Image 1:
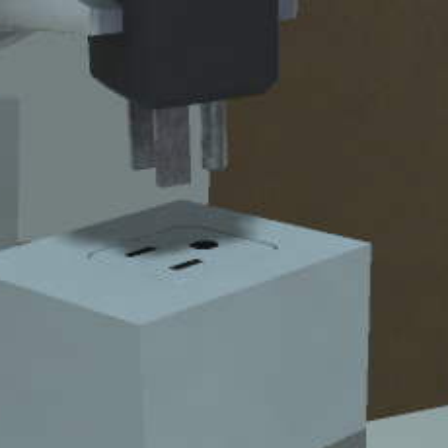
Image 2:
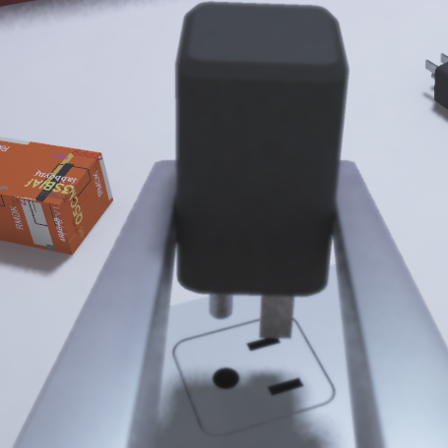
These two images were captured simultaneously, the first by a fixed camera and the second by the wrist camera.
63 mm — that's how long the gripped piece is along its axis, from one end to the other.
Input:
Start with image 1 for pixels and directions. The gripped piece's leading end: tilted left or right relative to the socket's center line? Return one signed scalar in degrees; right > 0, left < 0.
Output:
0
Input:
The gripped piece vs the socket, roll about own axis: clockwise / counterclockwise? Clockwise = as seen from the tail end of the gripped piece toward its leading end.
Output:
clockwise
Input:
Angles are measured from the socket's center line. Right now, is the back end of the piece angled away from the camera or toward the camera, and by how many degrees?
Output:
Toward the camera, 3 degrees
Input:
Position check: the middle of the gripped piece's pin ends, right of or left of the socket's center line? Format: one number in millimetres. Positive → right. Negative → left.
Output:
1
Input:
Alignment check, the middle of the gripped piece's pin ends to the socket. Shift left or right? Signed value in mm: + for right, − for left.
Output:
-1
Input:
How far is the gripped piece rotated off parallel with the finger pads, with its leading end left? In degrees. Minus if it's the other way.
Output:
-2
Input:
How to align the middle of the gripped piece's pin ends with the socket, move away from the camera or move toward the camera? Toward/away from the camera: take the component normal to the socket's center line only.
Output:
away
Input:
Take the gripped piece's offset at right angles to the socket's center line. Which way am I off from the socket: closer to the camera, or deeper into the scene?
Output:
Closer to the camera.
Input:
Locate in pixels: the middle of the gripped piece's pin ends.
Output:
(185, 172)
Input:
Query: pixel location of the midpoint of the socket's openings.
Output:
(182, 251)
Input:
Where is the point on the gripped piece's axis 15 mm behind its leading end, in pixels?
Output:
(183, 91)
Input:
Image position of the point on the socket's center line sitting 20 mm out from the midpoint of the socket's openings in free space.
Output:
(179, 148)
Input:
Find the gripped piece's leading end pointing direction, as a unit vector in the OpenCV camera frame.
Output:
[0.04, 0.88, 0.48]
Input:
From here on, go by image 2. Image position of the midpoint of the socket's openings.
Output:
(252, 370)
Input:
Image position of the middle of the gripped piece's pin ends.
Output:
(249, 313)
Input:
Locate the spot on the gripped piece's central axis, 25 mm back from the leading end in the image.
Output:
(254, 214)
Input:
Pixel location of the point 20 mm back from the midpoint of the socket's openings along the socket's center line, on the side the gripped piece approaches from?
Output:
(253, 301)
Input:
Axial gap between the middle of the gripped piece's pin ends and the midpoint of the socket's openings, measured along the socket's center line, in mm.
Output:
16 mm
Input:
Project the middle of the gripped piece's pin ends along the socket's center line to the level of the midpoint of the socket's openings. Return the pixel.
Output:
(248, 366)
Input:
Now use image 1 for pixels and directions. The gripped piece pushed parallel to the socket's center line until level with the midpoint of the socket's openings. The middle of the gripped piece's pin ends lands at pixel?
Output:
(188, 252)
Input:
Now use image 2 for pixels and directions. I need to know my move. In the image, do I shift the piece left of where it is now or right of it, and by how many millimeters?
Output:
Right of it, 1 mm
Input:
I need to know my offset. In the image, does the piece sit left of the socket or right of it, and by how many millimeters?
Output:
Left of it, 1 mm
